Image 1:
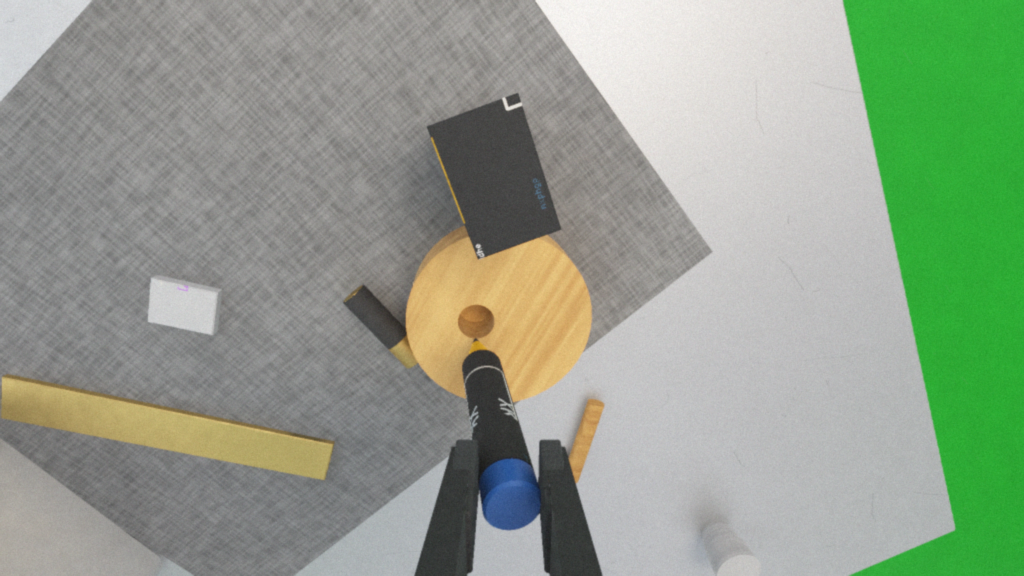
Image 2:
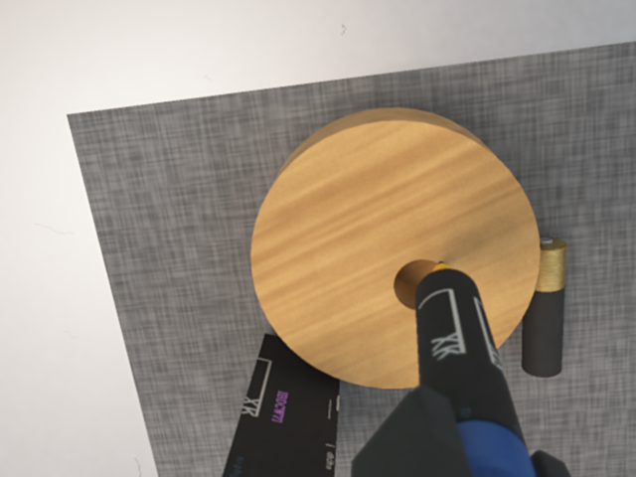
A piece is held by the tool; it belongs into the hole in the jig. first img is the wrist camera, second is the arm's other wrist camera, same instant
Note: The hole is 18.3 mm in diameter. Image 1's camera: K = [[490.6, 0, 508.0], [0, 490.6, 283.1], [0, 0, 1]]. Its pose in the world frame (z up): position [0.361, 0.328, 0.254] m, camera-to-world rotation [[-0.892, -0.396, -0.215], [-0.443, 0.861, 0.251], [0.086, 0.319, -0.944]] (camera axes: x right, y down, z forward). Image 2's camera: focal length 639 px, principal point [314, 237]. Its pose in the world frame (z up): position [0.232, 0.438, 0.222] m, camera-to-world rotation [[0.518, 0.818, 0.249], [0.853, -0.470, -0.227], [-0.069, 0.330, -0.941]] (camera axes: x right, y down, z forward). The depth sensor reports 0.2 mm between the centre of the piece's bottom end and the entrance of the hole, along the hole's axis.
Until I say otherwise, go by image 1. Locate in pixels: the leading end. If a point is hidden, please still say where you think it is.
[475, 339]
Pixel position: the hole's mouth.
[476, 321]
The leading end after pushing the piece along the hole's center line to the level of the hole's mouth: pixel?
[475, 339]
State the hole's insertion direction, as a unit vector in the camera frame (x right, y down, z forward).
[-0.09, -0.32, 0.94]
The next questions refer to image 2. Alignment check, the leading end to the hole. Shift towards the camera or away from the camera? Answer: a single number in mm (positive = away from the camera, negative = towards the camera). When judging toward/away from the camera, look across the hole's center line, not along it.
+5.8
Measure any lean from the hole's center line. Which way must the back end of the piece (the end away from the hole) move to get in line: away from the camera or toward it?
Away from the camera
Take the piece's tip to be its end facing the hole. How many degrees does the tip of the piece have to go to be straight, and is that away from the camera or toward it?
3°, toward the camera
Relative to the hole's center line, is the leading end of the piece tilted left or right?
Right
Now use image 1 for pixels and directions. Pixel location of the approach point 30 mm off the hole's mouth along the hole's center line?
[477, 348]
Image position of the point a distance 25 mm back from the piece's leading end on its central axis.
[480, 363]
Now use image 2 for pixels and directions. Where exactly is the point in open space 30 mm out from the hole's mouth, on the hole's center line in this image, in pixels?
[431, 328]
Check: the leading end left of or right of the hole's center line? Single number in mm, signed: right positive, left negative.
+7.7
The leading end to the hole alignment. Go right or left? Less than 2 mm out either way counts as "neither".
Left
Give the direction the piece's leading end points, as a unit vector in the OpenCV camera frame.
[0.13, -0.29, 0.95]
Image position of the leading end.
[440, 263]
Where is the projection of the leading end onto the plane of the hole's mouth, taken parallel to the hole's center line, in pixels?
[440, 263]
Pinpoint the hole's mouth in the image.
[421, 285]
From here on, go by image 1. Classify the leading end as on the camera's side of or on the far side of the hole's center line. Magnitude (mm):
9.6 mm to the far side
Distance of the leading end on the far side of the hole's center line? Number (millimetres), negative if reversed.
+9.6
